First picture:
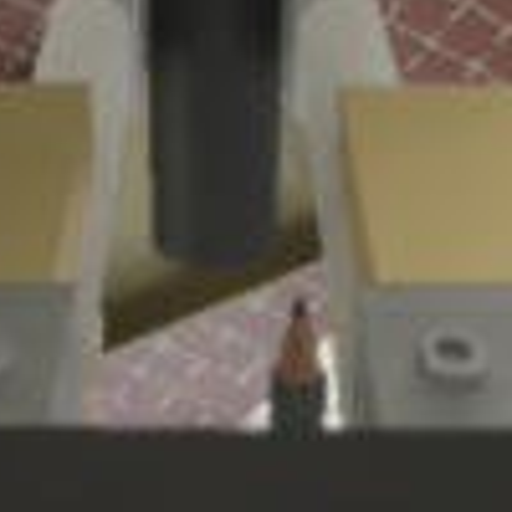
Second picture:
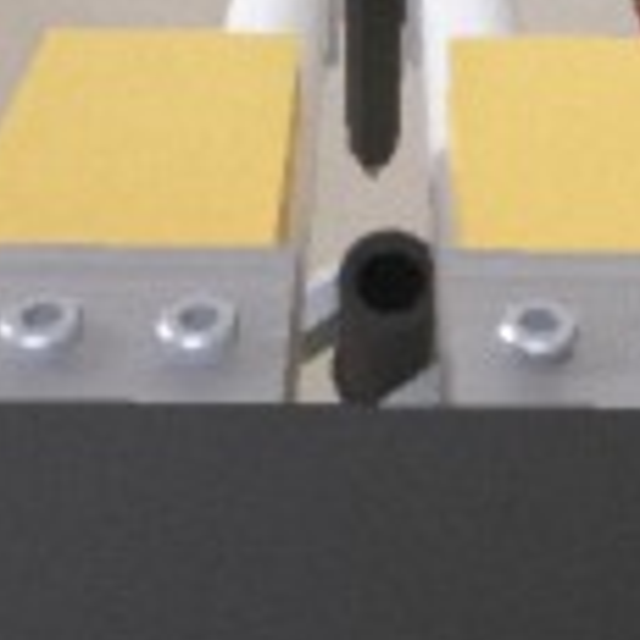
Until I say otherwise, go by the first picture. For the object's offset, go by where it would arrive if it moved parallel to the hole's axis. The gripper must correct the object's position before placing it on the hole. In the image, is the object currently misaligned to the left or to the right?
To the right

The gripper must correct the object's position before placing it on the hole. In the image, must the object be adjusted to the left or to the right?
To the left

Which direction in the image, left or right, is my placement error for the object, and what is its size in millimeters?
Right, 11 mm

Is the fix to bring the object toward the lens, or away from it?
Toward the lens, 5 mm.

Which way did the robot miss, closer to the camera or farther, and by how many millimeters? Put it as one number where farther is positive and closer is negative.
+5 mm
